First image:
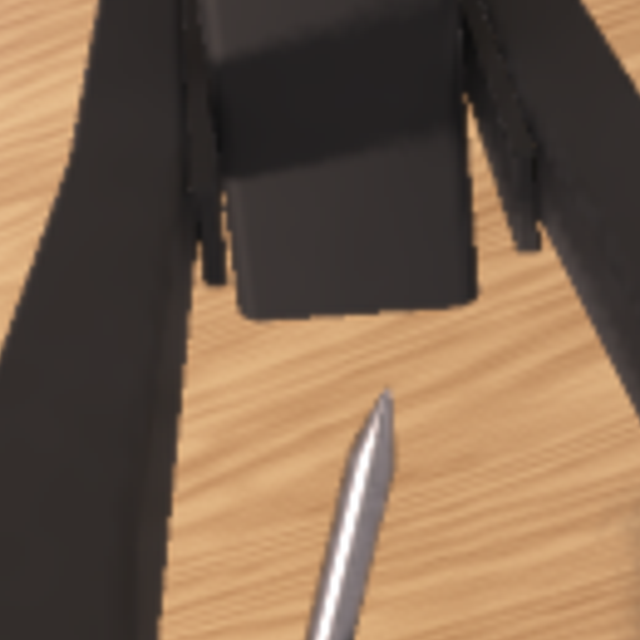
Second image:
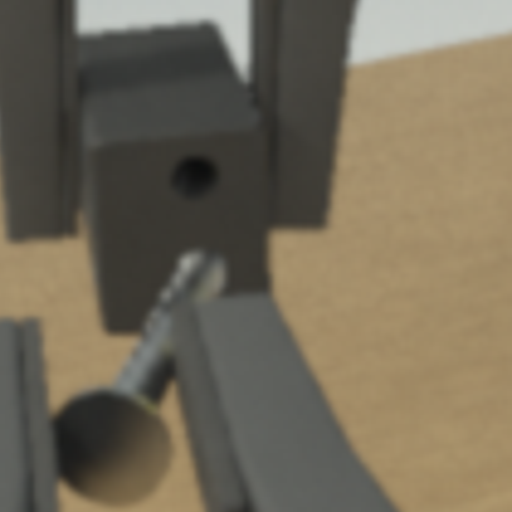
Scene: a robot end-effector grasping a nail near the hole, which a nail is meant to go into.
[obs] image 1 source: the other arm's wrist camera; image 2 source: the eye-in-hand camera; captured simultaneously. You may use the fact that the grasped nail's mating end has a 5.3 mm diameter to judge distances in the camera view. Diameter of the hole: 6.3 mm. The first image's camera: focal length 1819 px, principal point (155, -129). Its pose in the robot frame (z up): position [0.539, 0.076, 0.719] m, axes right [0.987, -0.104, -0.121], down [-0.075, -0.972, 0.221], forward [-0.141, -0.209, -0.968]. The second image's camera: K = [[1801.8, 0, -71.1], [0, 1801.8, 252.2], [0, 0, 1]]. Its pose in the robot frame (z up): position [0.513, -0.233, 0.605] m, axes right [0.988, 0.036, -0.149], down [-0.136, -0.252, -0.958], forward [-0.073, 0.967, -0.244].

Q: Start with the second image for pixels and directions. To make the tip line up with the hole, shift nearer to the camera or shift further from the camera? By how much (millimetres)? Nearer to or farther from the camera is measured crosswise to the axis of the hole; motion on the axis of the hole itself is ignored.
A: Nearer, 3 mm
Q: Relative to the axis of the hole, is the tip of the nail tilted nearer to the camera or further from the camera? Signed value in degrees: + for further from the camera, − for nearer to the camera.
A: 12
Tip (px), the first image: (388, 388)
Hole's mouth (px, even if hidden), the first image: (376, 276)
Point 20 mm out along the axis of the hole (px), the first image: (391, 438)
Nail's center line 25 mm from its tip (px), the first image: (340, 592)
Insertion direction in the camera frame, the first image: [-0.12, -0.92, -0.38]
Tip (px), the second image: (214, 252)
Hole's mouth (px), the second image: (195, 177)
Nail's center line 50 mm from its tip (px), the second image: (130, 408)
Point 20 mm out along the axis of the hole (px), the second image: (216, 241)
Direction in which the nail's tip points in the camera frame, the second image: [0.31, -0.30, 0.90]
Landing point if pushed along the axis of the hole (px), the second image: (197, 200)
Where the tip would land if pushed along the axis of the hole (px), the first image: (375, 257)
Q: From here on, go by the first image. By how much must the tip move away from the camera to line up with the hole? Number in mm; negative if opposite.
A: -3
